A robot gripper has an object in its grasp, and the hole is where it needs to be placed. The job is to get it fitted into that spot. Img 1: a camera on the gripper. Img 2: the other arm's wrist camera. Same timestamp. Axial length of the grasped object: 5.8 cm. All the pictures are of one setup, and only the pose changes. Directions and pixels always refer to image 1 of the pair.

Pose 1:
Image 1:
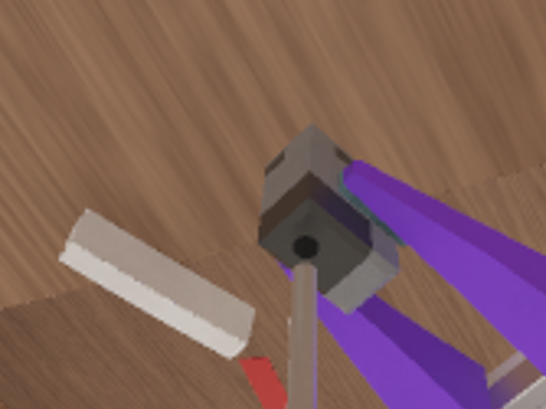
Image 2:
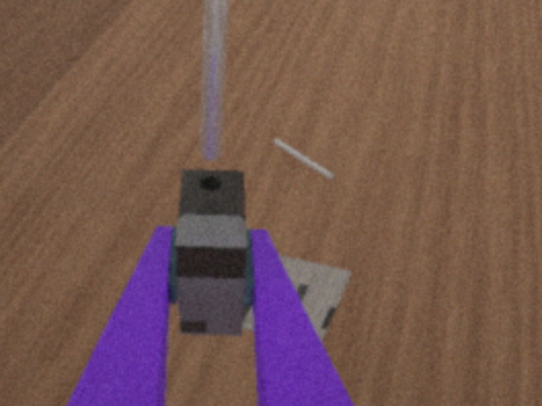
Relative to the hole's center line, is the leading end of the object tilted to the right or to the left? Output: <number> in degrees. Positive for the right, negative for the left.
0
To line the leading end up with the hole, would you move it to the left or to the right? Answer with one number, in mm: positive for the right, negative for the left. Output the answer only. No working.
0.0
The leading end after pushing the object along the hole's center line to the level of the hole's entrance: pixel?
(305, 247)

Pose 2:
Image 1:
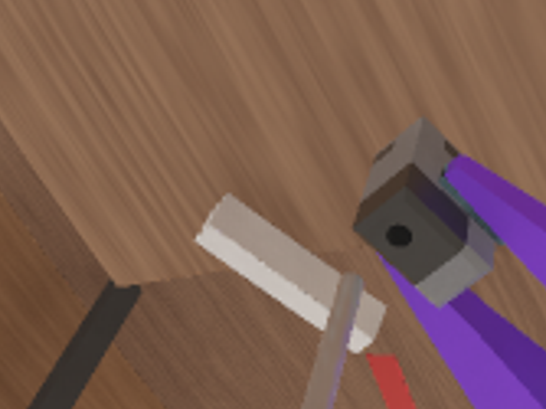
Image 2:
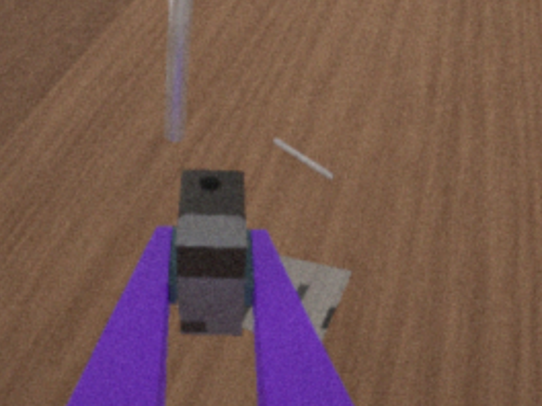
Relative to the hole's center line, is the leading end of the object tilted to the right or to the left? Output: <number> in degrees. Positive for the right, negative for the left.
-1
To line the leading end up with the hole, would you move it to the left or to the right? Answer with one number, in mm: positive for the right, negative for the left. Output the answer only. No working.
+6.1
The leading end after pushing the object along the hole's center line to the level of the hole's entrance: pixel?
(360, 250)

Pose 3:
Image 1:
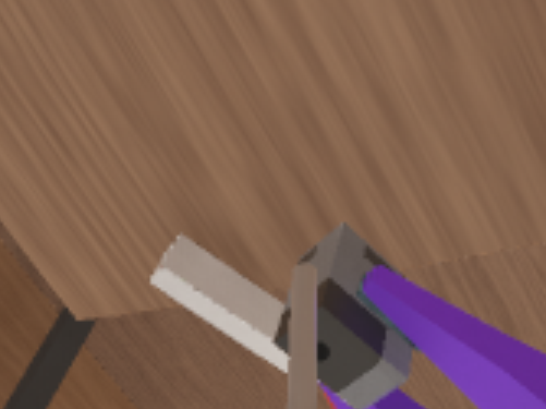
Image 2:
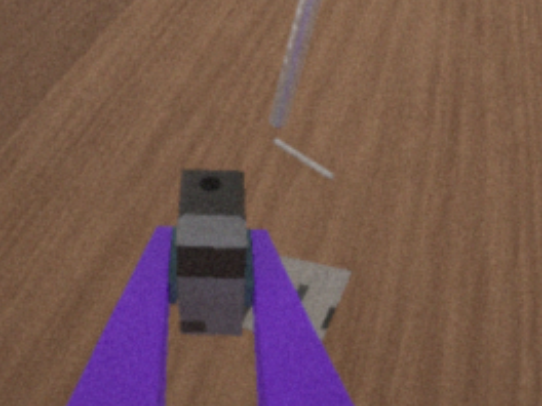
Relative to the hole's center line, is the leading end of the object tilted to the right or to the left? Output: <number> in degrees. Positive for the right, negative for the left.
-8
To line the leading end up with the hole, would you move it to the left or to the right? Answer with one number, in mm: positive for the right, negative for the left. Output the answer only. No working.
+6.0
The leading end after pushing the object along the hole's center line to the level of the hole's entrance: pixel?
(310, 255)

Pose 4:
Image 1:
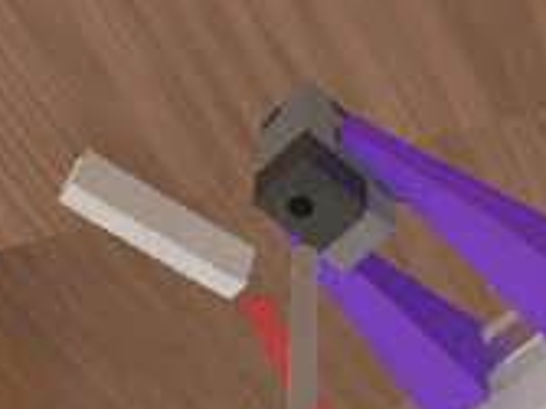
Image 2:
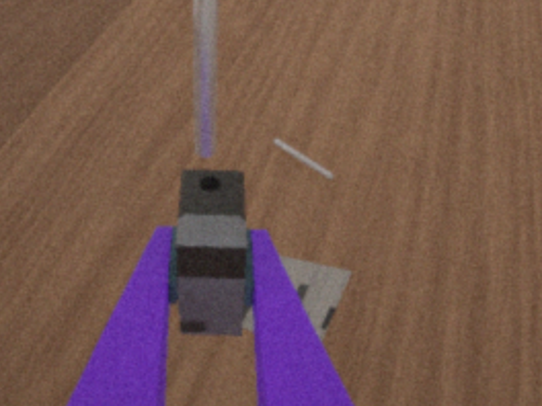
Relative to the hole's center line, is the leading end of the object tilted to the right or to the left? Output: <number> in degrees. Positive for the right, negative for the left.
0
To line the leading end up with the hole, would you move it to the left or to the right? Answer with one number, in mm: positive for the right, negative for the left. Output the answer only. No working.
-1.1
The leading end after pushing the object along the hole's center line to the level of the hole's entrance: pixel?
(306, 217)

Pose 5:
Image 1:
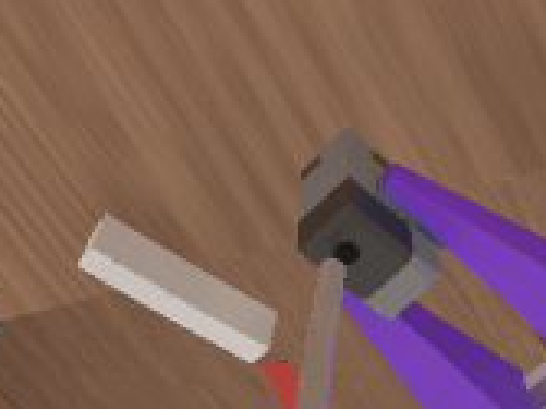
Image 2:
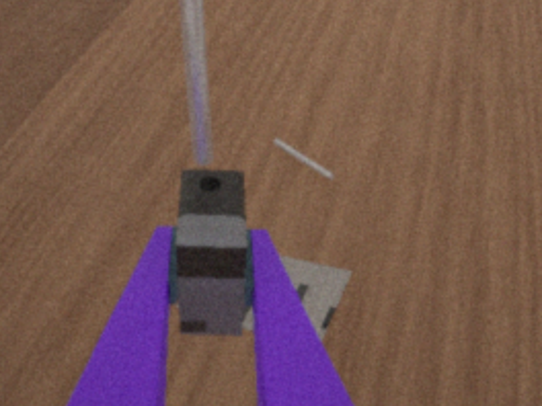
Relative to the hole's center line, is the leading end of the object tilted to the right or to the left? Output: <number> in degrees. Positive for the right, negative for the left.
+6
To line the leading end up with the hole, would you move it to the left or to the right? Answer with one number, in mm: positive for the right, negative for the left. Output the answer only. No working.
+2.5
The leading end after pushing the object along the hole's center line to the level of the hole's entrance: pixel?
(332, 252)

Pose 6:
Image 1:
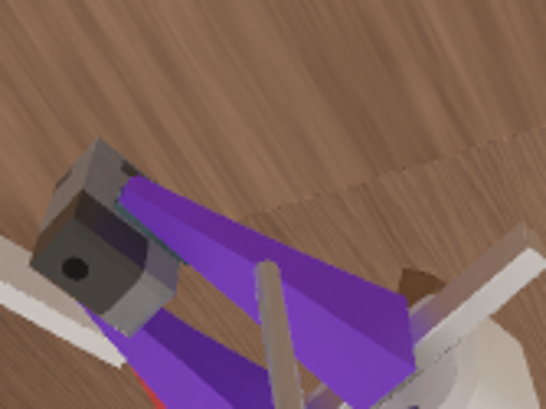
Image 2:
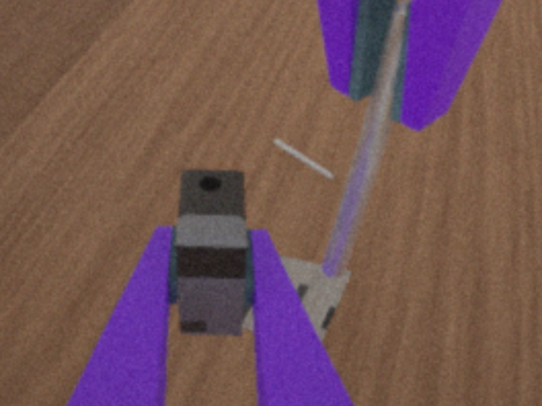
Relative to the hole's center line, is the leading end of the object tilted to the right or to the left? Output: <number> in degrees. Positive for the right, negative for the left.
-5
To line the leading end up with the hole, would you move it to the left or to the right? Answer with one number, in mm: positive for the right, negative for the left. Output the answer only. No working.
-33.3
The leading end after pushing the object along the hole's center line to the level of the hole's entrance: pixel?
(266, 268)
